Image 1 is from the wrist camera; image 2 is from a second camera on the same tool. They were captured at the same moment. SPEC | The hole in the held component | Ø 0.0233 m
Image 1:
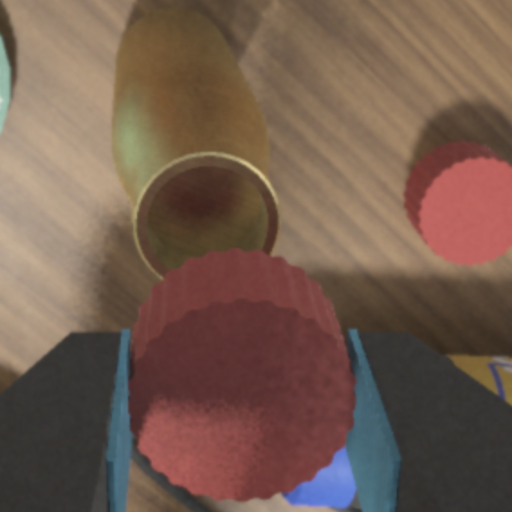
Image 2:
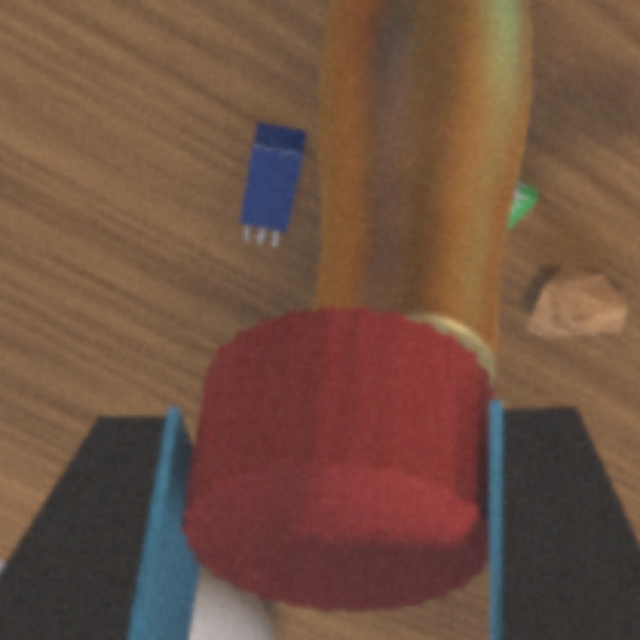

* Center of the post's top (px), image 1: [207, 225]
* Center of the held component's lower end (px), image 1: [235, 345]
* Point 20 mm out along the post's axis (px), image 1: [218, 276]
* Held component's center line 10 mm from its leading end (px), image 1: [239, 379]
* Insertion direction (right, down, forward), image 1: [-0.05, -0.39, 0.92]
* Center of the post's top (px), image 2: [401, 371]
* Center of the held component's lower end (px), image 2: [348, 397]
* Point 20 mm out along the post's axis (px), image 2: [384, 527]
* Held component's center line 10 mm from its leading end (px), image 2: [342, 483]
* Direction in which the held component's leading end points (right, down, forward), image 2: [0.13, -0.69, 0.71]
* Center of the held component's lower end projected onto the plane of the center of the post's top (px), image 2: [360, 298]
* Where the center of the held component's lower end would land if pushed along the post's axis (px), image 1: [227, 309]

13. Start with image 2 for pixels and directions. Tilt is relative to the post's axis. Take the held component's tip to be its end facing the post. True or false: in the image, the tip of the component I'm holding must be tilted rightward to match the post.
True

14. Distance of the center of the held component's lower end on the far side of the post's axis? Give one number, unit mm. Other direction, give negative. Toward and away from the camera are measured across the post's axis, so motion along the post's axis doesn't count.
-12.7

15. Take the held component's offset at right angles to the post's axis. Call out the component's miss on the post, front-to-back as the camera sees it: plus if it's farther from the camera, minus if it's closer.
-12.7 mm

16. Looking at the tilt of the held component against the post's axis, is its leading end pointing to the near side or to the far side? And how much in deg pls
Far side, 1 deg

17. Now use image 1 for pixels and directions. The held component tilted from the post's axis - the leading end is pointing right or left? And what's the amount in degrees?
Right, 3 deg
